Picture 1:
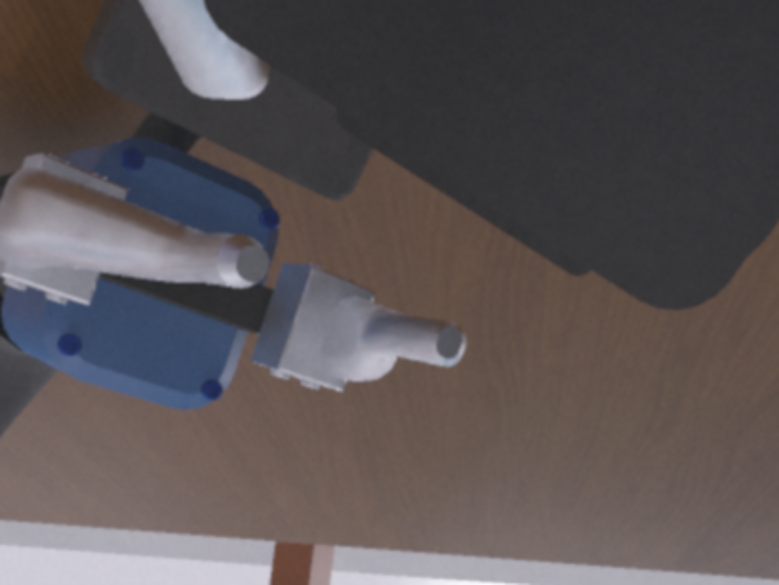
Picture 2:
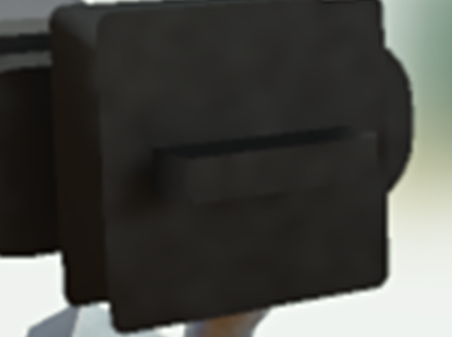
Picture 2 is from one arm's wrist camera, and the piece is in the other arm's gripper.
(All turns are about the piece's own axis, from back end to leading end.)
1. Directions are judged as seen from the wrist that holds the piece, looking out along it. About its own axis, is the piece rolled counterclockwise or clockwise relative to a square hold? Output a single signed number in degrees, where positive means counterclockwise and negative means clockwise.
-31
